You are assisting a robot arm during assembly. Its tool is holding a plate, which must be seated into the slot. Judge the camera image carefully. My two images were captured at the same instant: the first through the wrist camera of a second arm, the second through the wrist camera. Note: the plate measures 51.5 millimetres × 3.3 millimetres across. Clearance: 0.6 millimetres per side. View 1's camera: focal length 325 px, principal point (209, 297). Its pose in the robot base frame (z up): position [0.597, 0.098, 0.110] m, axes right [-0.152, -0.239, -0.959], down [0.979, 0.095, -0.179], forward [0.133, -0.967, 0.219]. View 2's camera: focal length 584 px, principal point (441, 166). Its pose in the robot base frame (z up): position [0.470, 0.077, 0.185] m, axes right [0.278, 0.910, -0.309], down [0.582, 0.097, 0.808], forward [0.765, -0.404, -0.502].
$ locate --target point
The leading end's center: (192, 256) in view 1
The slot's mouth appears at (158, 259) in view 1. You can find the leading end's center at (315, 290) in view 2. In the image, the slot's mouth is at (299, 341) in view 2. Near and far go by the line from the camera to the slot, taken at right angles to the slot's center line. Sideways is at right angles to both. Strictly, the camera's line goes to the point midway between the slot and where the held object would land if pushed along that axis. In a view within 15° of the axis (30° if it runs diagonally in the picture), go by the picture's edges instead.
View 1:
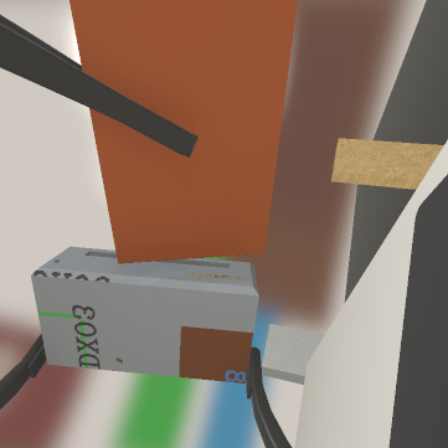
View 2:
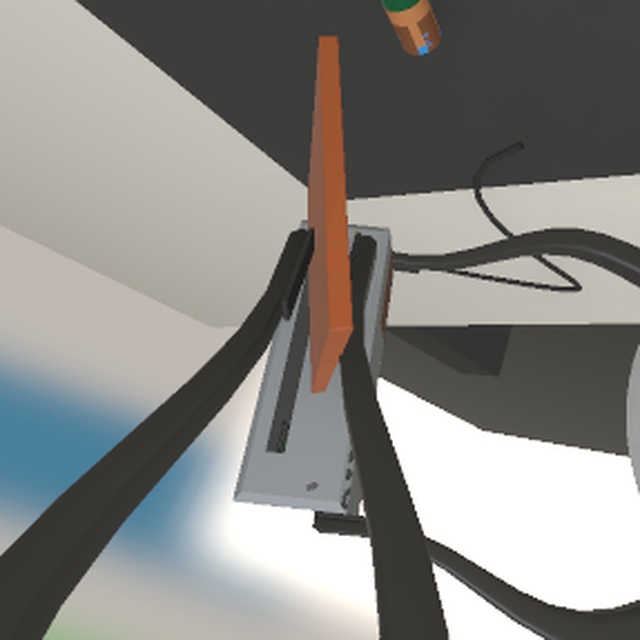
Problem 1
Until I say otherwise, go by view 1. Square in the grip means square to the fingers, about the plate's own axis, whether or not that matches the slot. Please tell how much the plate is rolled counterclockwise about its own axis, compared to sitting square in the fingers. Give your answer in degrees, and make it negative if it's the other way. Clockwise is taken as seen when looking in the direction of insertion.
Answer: 13

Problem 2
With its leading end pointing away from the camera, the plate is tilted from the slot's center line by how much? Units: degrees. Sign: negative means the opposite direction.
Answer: 11

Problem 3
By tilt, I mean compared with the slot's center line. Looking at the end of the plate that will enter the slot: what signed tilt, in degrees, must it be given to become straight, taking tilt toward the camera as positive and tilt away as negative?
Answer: 11°

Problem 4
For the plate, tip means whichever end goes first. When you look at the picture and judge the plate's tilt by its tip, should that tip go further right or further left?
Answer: The tip should go further left.

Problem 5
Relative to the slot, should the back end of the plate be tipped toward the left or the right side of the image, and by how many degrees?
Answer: Toward the right side, 4 degrees

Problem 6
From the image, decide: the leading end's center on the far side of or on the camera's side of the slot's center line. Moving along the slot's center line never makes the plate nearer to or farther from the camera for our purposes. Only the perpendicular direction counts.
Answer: Camera's side

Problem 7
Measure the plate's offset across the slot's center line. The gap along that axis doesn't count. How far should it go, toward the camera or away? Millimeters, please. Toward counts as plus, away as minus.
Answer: -4 mm

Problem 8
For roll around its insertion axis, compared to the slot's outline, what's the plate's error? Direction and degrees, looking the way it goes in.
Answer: Counterclockwise 13°

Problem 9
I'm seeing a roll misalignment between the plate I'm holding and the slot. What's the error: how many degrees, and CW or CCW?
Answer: 13° CCW
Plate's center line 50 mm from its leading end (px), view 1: (189, 89)
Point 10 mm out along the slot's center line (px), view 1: (158, 232)
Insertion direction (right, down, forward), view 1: [-0.07, 0.89, 0.45]
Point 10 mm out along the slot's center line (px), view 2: (292, 330)
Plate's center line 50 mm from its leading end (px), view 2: (325, 221)
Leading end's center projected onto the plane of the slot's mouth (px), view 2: (317, 294)
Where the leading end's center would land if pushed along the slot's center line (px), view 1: (192, 264)

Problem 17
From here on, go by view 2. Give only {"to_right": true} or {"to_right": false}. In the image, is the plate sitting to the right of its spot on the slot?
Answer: {"to_right": true}

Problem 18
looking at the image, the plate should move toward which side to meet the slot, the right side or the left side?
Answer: the left side
